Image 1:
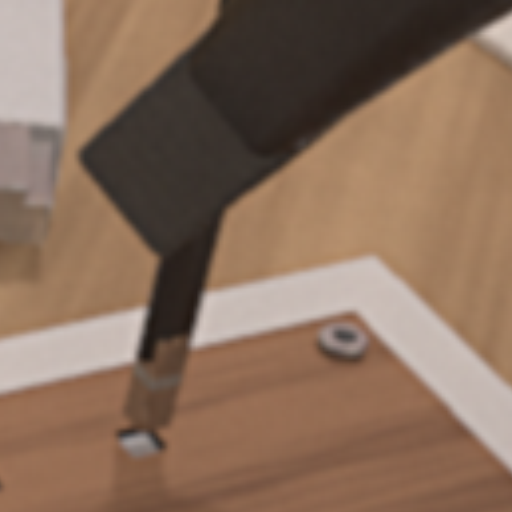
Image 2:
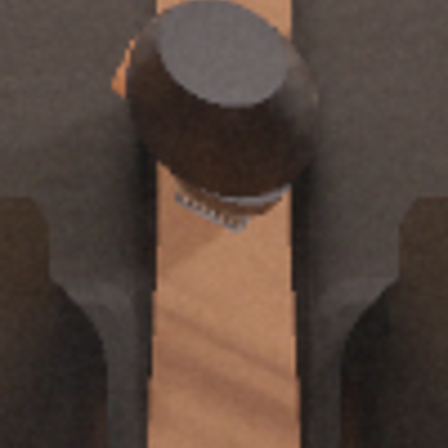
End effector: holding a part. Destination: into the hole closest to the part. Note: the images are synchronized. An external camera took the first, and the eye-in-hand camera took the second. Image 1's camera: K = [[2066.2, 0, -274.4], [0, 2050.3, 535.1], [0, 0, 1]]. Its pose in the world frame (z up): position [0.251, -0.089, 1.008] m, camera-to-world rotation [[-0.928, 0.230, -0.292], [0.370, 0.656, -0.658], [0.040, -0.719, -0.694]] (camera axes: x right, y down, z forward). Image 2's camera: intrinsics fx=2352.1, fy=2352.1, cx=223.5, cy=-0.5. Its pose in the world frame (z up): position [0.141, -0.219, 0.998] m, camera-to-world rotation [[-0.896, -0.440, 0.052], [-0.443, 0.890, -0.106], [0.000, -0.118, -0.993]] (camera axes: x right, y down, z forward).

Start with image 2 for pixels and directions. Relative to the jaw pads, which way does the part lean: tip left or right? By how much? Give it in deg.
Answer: 0 degrees

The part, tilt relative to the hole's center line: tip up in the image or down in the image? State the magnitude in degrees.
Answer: 0 degrees

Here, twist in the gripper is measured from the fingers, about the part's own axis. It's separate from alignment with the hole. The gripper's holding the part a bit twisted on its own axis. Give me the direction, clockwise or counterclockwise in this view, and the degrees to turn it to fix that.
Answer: Counterclockwise, 26°

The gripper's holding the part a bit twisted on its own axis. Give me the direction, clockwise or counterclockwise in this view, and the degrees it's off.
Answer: Clockwise, 26°
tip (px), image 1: (146, 419)
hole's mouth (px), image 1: (141, 440)
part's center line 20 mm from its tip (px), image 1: (183, 267)
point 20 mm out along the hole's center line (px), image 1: (177, 290)
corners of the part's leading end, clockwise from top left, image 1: (121, 412), (152, 404), (171, 427), (139, 435)
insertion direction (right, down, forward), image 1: [-0.04, 0.72, 0.69]
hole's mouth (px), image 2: (223, 183)
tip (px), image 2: (223, 182)
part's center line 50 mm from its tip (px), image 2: (223, 128)
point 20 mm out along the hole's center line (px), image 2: (223, 166)
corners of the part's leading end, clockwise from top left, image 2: (207, 134), (270, 166), (239, 229), (176, 197)
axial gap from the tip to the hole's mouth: 2.9 mm
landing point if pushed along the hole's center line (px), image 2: (223, 184)
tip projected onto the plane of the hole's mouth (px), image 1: (141, 440)
